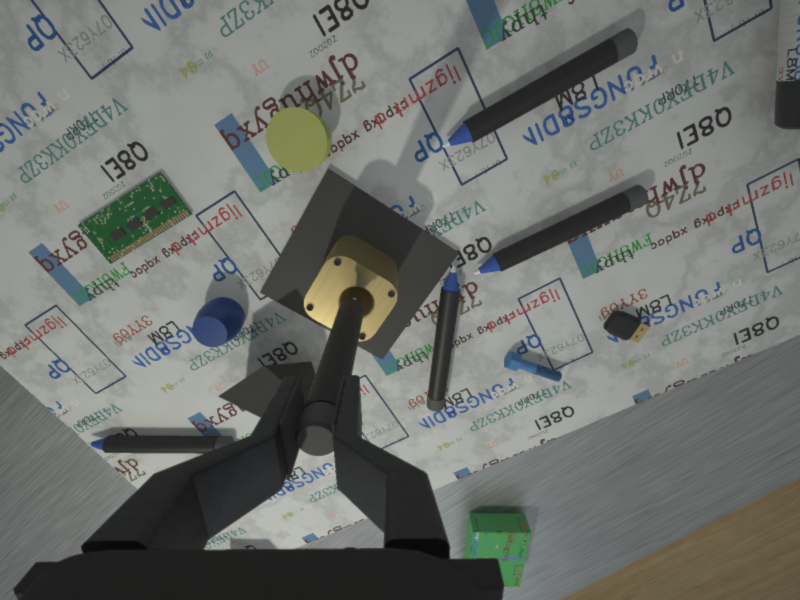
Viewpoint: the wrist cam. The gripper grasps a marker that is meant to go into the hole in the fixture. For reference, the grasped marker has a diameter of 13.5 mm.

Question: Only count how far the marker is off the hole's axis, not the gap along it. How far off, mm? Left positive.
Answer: 2 mm

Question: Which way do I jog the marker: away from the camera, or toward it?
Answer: away
